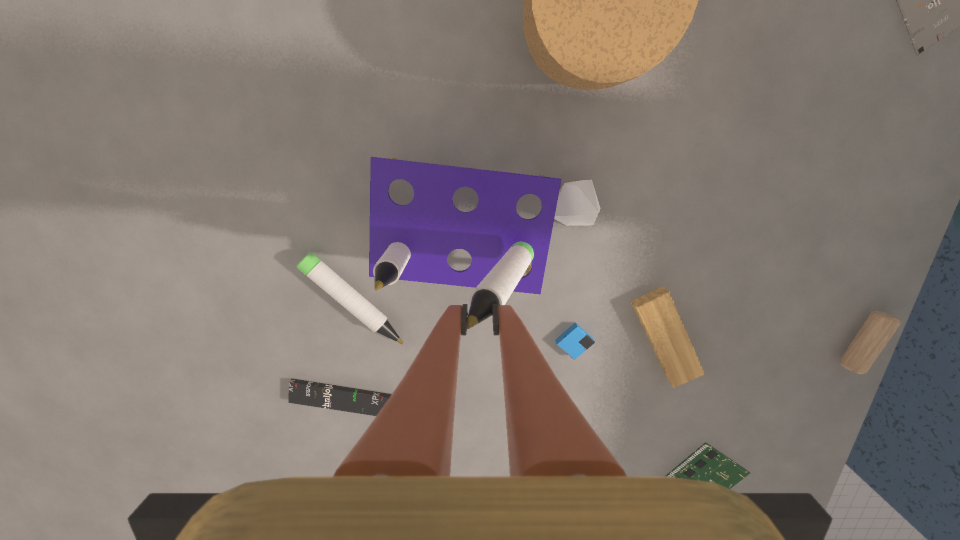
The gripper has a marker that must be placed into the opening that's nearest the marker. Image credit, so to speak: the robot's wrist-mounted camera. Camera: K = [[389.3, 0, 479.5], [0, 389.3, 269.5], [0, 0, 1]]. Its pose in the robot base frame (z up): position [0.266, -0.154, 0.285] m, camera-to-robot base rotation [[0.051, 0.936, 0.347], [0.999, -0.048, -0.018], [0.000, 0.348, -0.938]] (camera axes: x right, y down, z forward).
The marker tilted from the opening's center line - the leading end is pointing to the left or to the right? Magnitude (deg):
17° right
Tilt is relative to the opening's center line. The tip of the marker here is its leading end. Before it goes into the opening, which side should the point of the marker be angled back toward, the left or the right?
It should be angled back toward the left.
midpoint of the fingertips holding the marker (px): (479, 309)
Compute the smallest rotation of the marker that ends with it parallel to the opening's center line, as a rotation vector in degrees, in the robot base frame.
[-18, 1, 0]
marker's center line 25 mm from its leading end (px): (512, 265)
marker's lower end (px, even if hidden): (521, 253)
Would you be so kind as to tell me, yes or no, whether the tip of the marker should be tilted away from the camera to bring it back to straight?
No
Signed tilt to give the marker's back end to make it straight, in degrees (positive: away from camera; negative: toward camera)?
+6°
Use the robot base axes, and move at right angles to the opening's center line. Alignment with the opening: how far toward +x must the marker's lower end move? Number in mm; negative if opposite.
12.6
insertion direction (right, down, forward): [0.00, -0.35, 0.94]
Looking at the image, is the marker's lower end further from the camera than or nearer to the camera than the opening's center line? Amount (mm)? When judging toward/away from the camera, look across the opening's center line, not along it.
12.0 mm nearer
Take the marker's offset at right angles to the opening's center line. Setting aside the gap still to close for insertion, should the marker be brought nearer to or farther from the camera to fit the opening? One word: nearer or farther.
farther
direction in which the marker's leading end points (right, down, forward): [0.31, -0.33, 0.89]
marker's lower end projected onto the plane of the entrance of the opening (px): (520, 248)
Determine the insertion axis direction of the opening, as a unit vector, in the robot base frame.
[0.00, 0.00, -1.00]
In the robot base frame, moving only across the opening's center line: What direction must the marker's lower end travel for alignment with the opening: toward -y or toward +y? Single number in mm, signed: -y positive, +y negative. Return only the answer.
0.7
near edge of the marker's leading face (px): (519, 243)
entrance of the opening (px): (519, 267)
